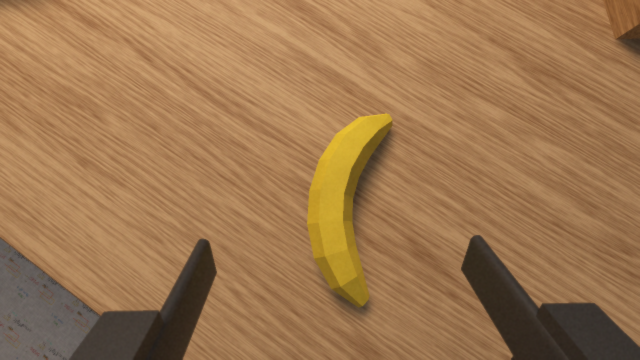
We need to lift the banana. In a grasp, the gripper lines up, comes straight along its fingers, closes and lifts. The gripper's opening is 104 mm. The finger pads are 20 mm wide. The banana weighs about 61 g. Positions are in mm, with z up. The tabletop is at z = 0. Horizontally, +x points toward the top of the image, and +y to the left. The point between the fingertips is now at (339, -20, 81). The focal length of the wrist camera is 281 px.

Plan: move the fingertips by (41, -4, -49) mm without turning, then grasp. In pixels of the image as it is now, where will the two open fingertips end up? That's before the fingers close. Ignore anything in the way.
(254, 182) and (423, 180)

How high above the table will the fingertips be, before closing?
32 mm

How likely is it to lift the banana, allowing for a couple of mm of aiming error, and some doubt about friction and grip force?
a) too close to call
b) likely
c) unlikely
c
